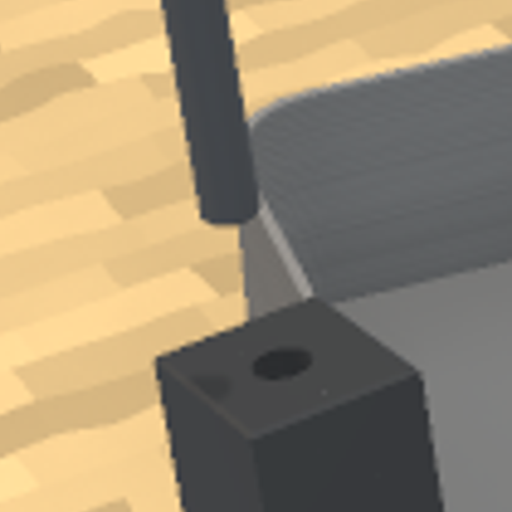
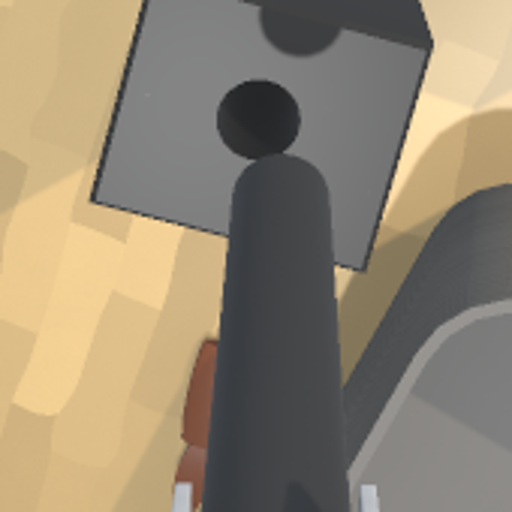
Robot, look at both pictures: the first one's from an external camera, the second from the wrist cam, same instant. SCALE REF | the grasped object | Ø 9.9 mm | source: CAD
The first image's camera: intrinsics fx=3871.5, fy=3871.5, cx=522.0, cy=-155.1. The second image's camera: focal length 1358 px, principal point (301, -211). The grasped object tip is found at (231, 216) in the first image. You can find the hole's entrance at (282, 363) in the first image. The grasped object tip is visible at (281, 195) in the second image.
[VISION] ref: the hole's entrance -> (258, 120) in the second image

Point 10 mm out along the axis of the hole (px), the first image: (272, 308)
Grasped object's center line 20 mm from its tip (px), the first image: (211, 102)
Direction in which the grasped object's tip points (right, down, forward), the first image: [0.13, 0.93, 0.35]
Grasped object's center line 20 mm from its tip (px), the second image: (279, 294)
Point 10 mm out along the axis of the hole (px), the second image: (256, 152)
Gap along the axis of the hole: 27.0 mm
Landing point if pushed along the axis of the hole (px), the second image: (282, 100)
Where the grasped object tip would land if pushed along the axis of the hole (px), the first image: (258, 365)
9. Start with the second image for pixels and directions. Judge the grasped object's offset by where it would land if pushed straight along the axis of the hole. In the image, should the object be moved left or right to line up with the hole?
Left
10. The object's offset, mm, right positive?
2.8 mm
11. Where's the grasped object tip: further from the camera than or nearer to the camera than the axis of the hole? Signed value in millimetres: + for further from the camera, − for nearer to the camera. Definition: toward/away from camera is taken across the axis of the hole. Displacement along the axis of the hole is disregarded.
-2.6
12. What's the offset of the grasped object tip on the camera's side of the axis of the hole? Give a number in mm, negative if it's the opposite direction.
2.6
